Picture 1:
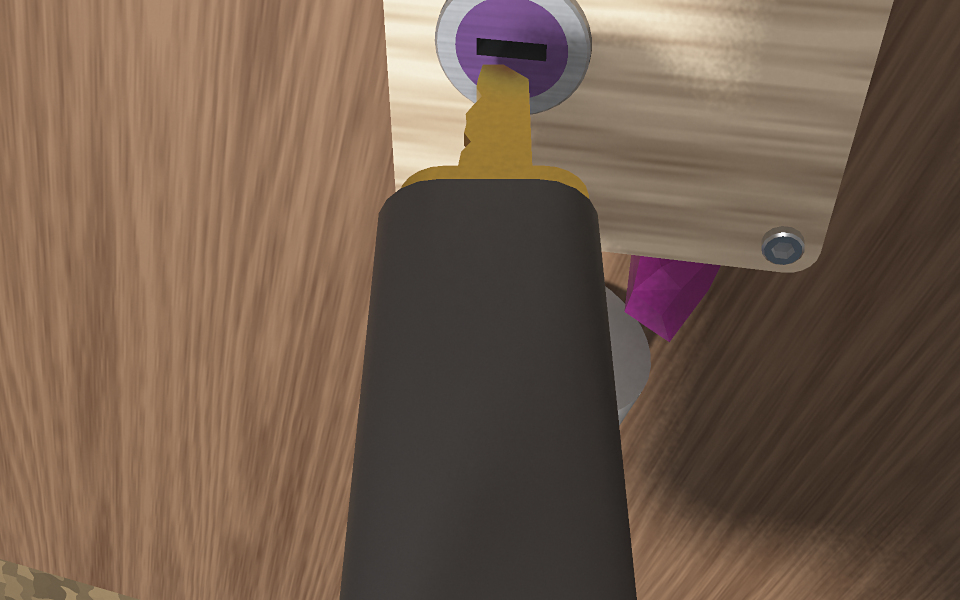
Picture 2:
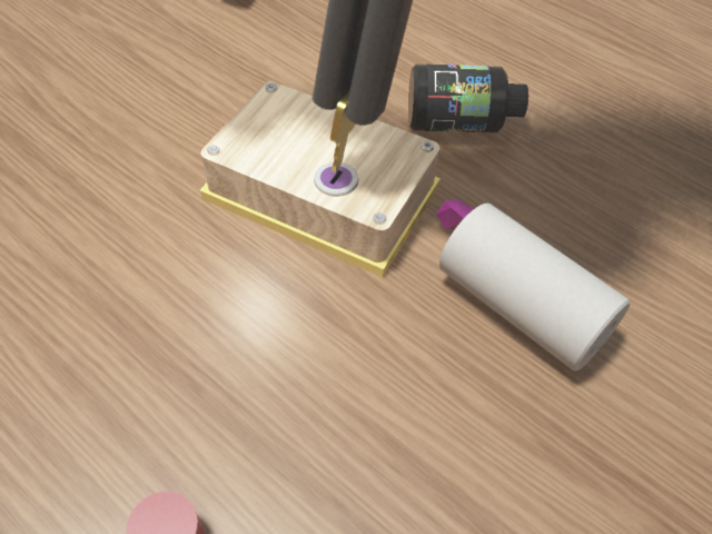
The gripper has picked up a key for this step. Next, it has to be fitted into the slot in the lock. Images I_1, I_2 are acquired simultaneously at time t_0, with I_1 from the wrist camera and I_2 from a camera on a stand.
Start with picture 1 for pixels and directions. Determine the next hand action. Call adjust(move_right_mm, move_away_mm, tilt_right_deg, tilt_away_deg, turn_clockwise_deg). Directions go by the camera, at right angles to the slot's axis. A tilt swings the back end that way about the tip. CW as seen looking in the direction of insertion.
adjust(1.4, -0.4, -11, -2, 0)
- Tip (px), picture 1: (493, 71)
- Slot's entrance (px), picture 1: (511, 49)
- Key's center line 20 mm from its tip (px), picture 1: (493, 177)
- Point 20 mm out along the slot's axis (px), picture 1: (483, 136)
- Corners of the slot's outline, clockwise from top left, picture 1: (476, 37), (547, 44), (546, 61), (476, 54)
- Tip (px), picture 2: (334, 170)
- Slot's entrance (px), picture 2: (336, 177)
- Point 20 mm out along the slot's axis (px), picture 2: (336, 144)
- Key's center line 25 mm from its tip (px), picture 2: (344, 124)
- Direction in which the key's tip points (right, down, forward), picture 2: [-0.19, 0.68, 0.71]
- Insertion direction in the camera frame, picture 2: [-0.03, 0.60, 0.80]
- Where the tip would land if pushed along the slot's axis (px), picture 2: (334, 179)
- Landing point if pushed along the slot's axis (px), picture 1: (500, 48)
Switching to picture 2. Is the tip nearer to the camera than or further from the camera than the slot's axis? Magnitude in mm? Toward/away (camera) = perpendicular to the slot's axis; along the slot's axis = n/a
Nearer, 1 mm
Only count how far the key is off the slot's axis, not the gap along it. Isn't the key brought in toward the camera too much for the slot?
Yes
